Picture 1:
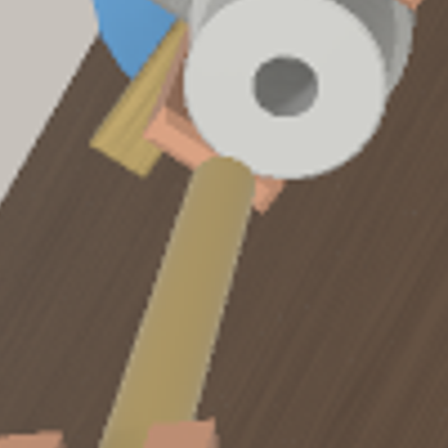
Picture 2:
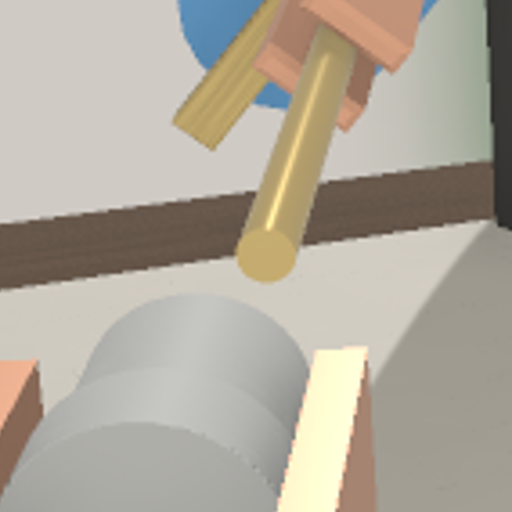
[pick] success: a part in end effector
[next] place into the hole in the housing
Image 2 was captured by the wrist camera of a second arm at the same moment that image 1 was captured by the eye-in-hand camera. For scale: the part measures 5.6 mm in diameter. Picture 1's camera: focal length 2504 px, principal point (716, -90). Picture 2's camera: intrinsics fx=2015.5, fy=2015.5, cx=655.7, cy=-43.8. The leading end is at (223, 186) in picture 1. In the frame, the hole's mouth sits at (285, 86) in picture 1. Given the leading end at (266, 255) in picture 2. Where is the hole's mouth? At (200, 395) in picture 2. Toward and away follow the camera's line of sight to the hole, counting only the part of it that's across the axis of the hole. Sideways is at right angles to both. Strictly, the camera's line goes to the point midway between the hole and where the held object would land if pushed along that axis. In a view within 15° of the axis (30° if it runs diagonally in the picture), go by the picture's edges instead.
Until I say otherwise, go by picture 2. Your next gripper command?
Move the part 1.5 mm left and 2.9 mm away from the camera. Then push it straight in.
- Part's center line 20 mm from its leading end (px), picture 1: (192, 285)
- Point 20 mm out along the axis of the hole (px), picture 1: (263, 167)
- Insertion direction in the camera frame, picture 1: [-0.07, -0.28, 0.96]
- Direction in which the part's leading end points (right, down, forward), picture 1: [-0.07, -0.28, 0.96]
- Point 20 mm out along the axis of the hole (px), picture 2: (237, 289)
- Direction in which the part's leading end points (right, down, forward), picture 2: [0.05, 0.28, -0.96]
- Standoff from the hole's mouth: 22.5 mm
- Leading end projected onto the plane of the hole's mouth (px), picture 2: (228, 370)
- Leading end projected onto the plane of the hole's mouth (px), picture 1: (251, 94)

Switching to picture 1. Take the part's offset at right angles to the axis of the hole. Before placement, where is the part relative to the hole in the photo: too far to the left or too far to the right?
It's too far to the left.
